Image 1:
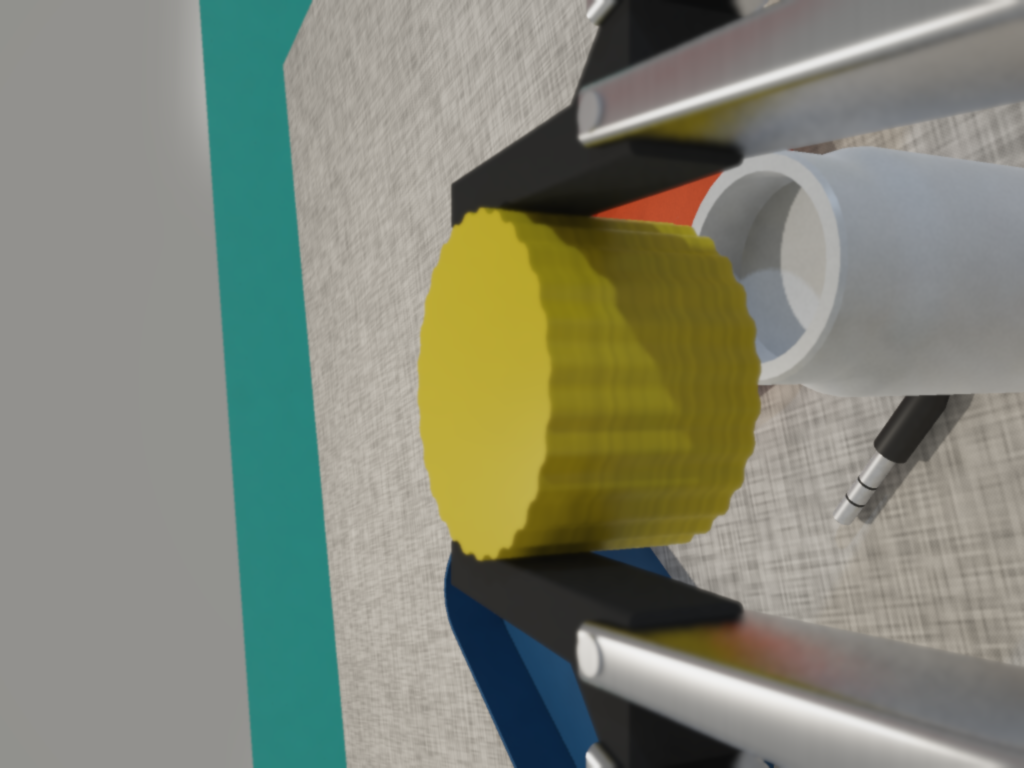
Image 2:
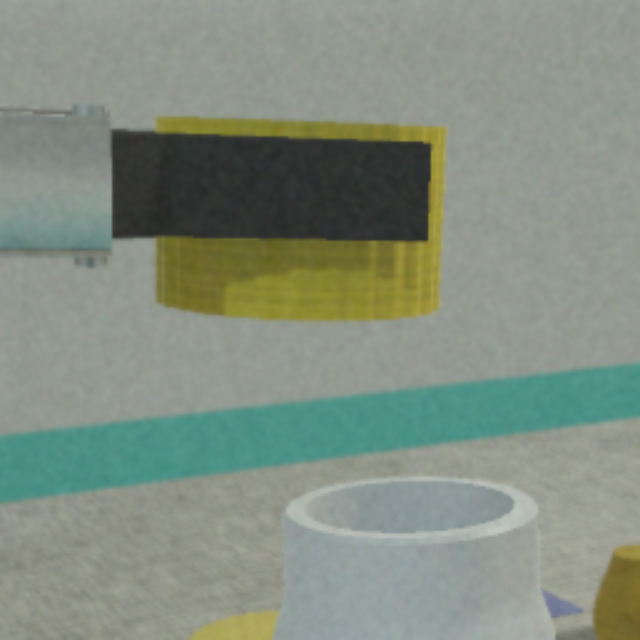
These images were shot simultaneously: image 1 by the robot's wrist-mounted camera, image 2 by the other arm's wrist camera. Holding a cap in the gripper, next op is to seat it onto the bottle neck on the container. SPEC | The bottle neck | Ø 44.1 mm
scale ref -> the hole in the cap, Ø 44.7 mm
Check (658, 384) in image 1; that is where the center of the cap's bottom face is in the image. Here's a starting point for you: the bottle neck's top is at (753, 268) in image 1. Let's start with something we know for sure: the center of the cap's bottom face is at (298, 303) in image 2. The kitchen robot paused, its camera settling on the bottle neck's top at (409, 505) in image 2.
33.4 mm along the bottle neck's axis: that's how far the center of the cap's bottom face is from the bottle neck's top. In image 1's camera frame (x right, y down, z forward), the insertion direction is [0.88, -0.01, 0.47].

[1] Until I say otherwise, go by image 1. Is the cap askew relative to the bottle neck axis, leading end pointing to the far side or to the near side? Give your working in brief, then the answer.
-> If it were straight, the cap would be seen about 53° from end-on
It's seen about 57° from end-on
Its tail end leans 57 - 53 = 4° to the far side, so its leading end points to the near side
Final answer: near side
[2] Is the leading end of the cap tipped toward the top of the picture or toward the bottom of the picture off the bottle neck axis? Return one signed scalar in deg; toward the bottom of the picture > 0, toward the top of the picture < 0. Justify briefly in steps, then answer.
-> Leading end at (658, 384)
30 mm back along its center line: (484, 384)
If it were straight, that would be at (489, 387)
The difference has a component of 2.0 px toward the top of the picture
At about 6.89 px/mm, that's 2.0 / 6.89 = 0.3 mm
Its tail end leans asin(0.3 / 30) = 1° that way, so its leading end points toward the bottom of the picture
Final answer: 1
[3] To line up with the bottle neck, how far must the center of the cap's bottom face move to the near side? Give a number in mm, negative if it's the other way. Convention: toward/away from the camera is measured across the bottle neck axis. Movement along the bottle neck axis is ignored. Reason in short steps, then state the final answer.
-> Image 1: leading end at (658, 384), bottle neck at (753, 268)
Image 2: leading end at (298, 303), bottle neck at (409, 505)
Let g be the gap along the axis, d the offset away from image 1's camera, and s the offset downward in image 1
s ≈ 20.2 mm
In image 1 it looks 13.1 mm out along the axis: 0.75 g + 0.66 d - 0.05 s = 13.1
In image 2 it looks -18.8 mm across the axis (right is positive): 0.99 d - 0.13 s = -18.8
Solving: g = 33.2 mm, d = -16.3 mm
Final answer: -16.3
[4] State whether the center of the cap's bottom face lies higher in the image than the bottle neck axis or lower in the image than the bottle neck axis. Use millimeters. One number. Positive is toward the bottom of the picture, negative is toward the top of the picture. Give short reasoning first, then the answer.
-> Leading end at (658, 384), bottle neck at (753, 268)
Gap along the axis ≈ 33.4 mm
Pushed straight on, it lands at (814, 381)
Its miss has a component of 111.8 px toward the bottom of the picture
Scale that way ≈ 5.53 px/mm
Offset = 111.8 / 5.53 = 20.2 mm
Final answer: 20.2
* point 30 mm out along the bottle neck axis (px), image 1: (621, 261)
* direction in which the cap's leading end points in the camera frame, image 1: [0.91, 0.00, 0.41]
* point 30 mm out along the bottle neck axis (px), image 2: (404, 331)
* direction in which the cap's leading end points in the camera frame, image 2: [-0.04, 0.97, 0.22]
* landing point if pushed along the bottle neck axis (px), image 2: (306, 483)
